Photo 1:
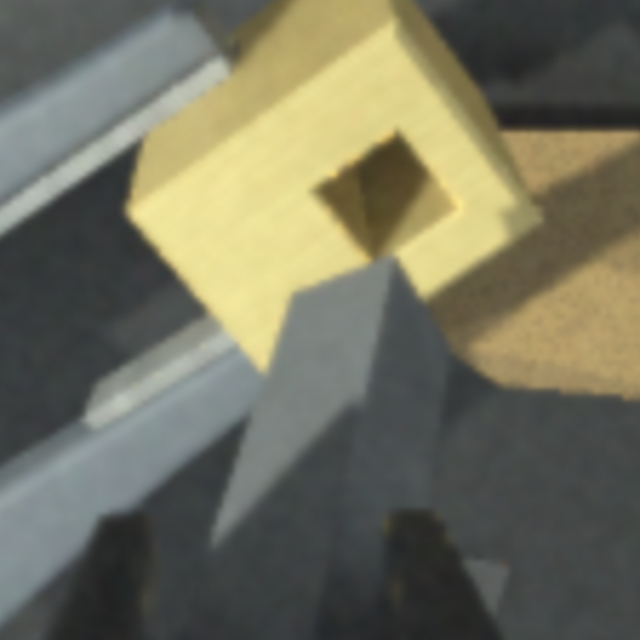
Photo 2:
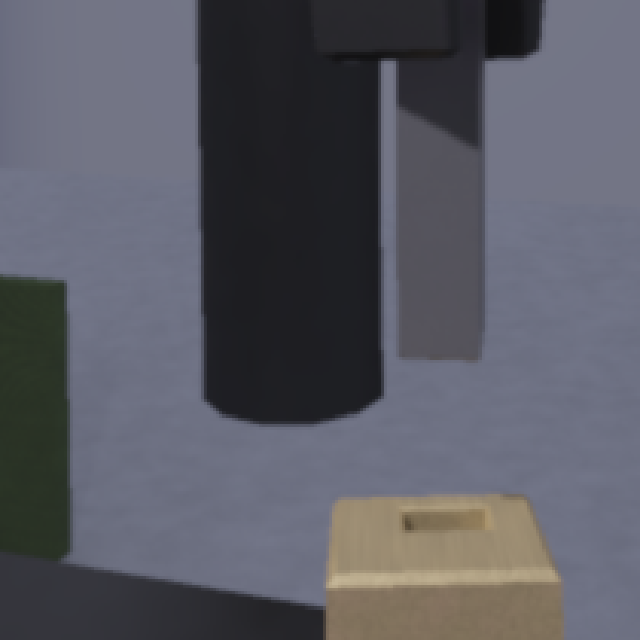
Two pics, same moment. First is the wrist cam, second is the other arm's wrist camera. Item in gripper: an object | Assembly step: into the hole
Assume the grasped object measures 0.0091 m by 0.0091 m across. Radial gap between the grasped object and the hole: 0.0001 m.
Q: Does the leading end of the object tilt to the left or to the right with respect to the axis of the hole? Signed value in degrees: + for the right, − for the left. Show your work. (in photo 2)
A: Leading end at (442, 343)
30 mm back along its center line: (441, 82)
If it were straight, that would be at (435, 74)
The difference has a component of 5.6 px to the right
At about 8.87 px/mm, that's 5.6 / 8.87 = 0.6 mm
Its tail end leans asin(0.6 / 30) = 1° that way, so its leading end points to the left
Answer: -1
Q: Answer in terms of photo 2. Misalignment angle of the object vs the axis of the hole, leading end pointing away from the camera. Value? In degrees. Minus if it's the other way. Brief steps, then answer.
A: If it were straight, the object would be seen about 81° from end-on
It's seen about 66° from end-on
Its tail end leans 81 - 66 = 15° nearer to the camera, so its leading end points further from the camera
Answer: +15
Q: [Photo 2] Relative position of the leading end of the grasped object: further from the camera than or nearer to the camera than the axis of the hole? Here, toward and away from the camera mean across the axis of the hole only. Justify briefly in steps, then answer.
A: Photo 2: leading end at (442, 343), hole at (445, 517)
Photo 1: leading end at (371, 315), hole at (387, 200)
Let g be the gap along the axis, d the offset away from photo 2's camera, and s the offset to the right in photo 2
s ≈ 0.1 mm
In photo 2 it looks 18.0 mm out along the axis: 0.96 g + 0.26 d = 18.0
In photo 1 it looks -3.2 mm across the axis (right is positive): 0.94 d + 0.35 s = -3.2
Solving: g = 19.7 mm, d = -3.4 mm
Answer: nearer
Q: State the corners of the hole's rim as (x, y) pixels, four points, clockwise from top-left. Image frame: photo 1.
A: (314, 190), (400, 131), (459, 210), (374, 267)
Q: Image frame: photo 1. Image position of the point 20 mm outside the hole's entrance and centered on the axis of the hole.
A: (409, 294)
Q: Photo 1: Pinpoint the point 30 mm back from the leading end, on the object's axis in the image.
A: (305, 602)
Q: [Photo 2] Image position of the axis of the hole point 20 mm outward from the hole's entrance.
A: (441, 334)
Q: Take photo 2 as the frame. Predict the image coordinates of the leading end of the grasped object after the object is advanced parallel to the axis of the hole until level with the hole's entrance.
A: (446, 526)
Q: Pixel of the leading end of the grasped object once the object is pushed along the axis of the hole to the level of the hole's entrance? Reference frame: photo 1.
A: (355, 221)
